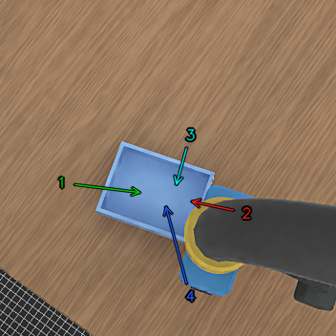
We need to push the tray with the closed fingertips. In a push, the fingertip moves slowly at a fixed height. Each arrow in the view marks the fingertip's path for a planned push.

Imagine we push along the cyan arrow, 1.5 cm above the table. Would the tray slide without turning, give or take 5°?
No
